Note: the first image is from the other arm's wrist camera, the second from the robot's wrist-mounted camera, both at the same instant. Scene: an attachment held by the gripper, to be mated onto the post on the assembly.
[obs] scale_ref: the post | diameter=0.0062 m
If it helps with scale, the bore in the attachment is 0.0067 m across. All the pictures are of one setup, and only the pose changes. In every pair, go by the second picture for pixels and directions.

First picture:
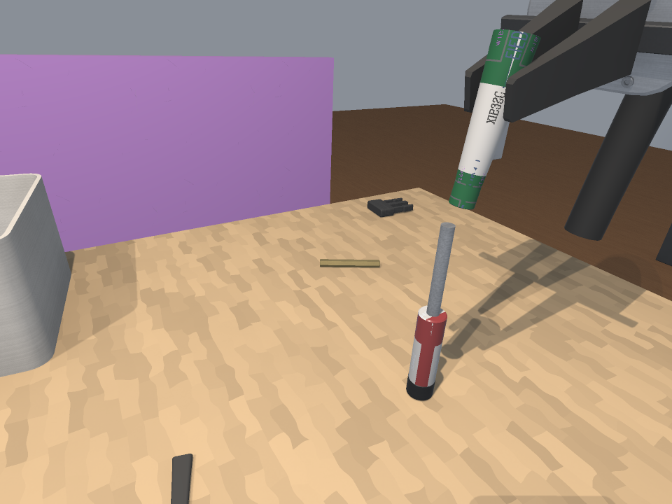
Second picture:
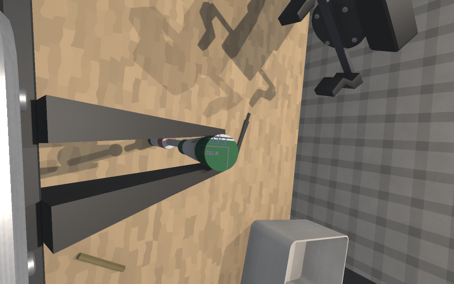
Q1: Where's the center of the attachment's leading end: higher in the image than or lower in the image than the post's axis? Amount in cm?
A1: Lower, 0.17 cm
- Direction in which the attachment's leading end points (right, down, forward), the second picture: [-0.43, 0.00, 0.90]

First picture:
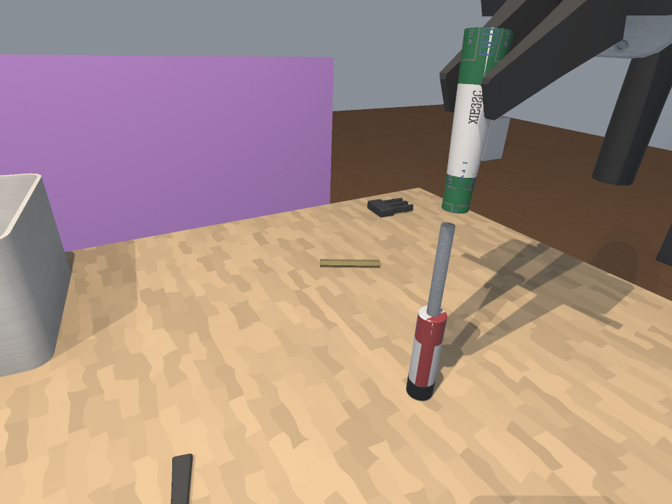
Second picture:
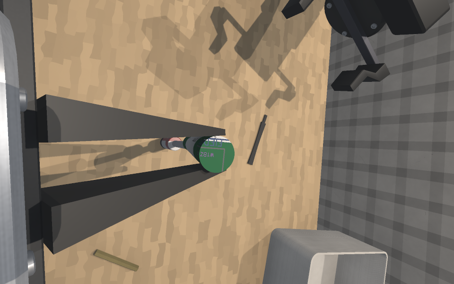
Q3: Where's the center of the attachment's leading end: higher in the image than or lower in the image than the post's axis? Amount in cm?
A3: Higher, 0.19 cm
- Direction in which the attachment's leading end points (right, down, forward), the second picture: [-0.34, -0.06, 0.94]

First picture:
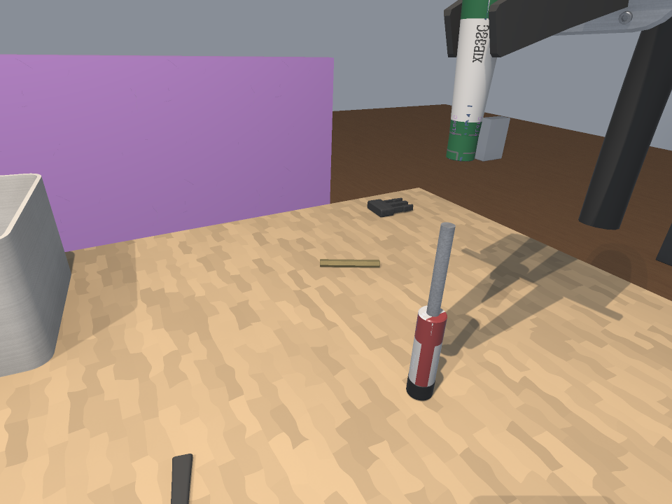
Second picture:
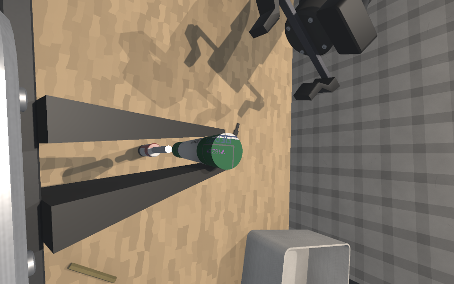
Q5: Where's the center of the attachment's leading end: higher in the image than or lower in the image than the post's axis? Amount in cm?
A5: Lower, 0.08 cm
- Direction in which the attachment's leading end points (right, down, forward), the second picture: [-0.52, 0.04, 0.85]

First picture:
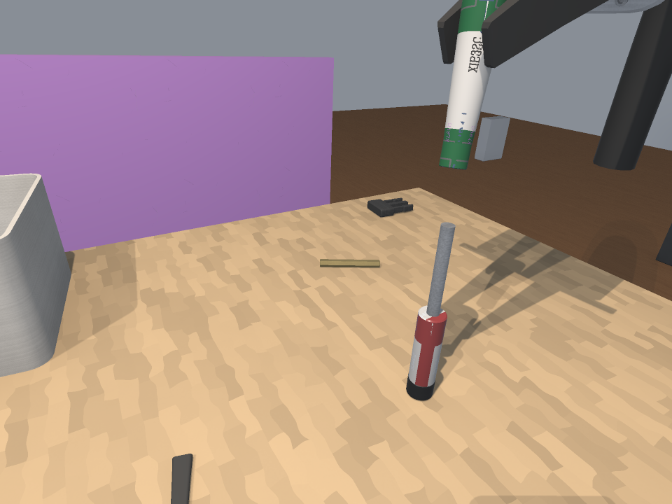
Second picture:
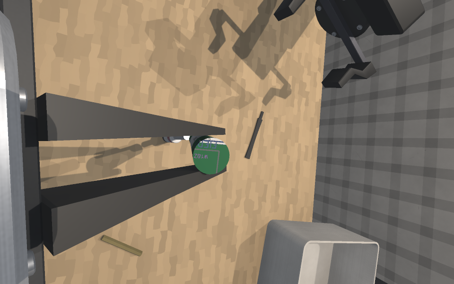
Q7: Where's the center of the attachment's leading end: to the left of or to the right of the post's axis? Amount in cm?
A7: Right, 0.08 cm
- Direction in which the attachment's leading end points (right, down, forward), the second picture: [-0.24, -0.11, 0.97]

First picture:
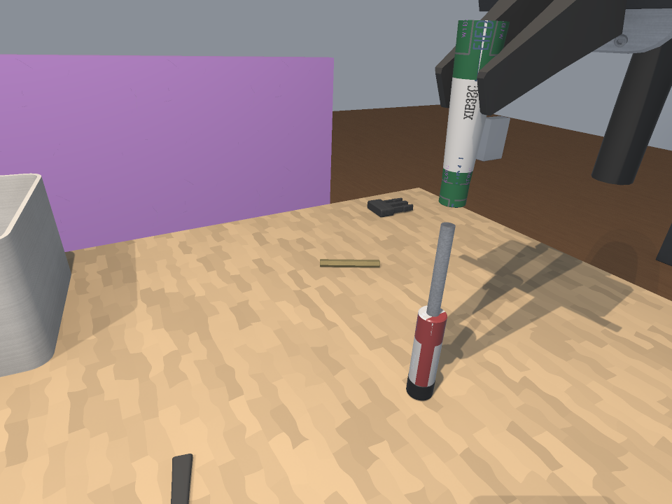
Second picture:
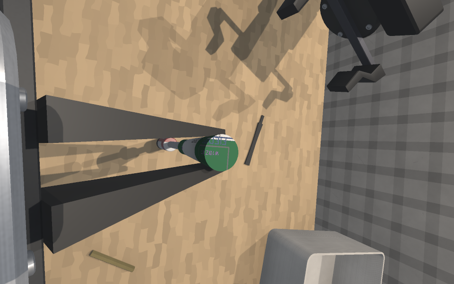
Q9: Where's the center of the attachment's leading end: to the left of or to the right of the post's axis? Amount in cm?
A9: 0.00 cm
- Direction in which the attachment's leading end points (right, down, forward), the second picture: [-0.43, 0.00, 0.90]
